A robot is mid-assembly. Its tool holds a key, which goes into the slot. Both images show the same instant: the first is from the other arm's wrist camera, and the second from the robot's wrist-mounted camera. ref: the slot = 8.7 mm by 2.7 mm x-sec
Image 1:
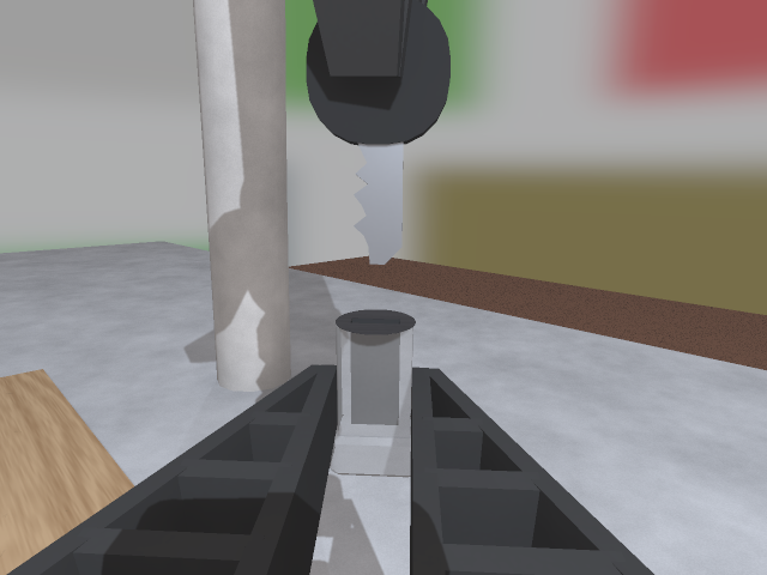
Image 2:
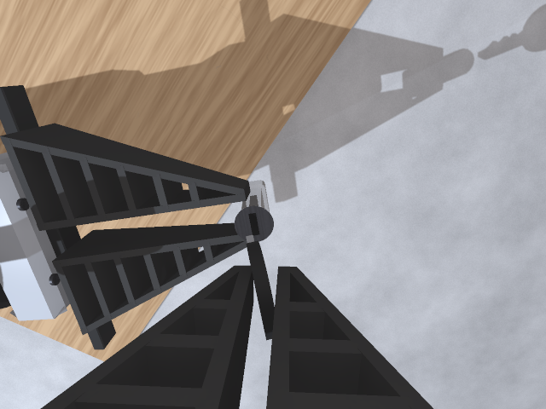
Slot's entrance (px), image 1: (375, 321)
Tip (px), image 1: (377, 263)
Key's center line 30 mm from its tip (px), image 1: (378, 80)
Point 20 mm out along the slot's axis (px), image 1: (376, 208)
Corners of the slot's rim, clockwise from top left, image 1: (352, 318), (400, 319), (400, 324), (350, 323)
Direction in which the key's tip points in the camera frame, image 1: [-0.01, 0.99, 0.12]
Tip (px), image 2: (249, 238)
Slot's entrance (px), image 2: (254, 224)
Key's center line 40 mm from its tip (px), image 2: (267, 308)
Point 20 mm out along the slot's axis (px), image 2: (252, 250)
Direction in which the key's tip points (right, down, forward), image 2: [-0.16, -0.32, 0.94]
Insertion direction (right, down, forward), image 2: [-0.03, -0.35, 0.94]
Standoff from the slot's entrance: 10.7 mm
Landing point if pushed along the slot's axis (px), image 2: (250, 225)
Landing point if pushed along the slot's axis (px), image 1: (377, 323)
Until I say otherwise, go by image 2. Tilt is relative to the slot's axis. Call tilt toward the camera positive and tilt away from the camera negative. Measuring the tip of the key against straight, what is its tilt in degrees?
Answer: -2°
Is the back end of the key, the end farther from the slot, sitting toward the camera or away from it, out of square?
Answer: Toward the camera
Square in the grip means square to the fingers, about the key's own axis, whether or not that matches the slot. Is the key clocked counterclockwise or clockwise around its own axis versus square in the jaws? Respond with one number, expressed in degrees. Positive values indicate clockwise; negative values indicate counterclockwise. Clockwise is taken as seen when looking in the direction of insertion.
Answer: -9
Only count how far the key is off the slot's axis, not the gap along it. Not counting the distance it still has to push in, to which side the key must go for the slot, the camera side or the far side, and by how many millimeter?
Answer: To the camera side, 0.7 mm.
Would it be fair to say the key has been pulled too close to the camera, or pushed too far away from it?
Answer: pushed
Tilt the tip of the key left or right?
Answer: Right
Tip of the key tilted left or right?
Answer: Left
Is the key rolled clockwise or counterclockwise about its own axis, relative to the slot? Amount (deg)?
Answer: Counterclockwise, 1°
